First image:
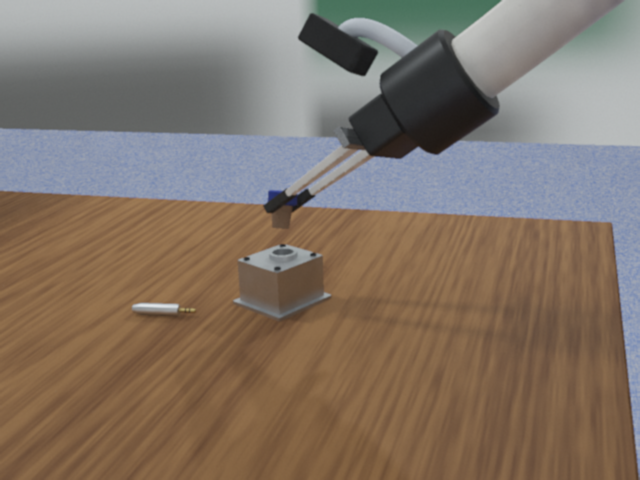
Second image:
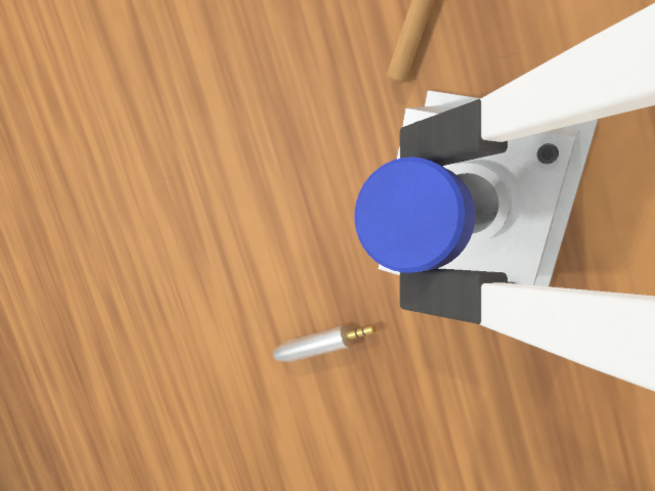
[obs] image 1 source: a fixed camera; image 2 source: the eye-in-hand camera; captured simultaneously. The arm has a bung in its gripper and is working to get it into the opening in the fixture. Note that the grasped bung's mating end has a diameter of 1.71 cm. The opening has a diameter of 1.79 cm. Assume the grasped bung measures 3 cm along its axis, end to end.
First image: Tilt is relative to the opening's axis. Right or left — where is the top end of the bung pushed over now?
It is pushed over to the right.
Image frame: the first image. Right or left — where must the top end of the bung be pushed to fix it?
It must be pushed to the left.
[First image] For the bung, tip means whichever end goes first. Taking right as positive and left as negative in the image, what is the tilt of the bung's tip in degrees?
-7°
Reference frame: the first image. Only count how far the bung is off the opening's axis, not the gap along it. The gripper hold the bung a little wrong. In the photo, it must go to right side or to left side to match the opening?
Right side
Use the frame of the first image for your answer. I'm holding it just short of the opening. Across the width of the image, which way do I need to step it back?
To the right.
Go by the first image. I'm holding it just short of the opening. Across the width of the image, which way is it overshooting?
To the left.
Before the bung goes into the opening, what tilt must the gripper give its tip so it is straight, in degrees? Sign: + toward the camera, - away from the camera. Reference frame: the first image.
-13°
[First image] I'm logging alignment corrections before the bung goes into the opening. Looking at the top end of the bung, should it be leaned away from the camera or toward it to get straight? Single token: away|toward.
toward
